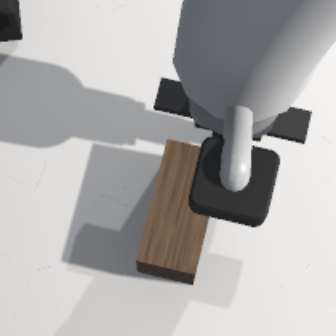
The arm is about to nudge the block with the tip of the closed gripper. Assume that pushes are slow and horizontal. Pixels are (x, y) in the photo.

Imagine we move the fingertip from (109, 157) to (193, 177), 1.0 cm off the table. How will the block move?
It slides, and turns clockwise by about 35° (seen from above).

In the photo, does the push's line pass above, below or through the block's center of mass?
Above it

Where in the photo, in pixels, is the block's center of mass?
(180, 212)
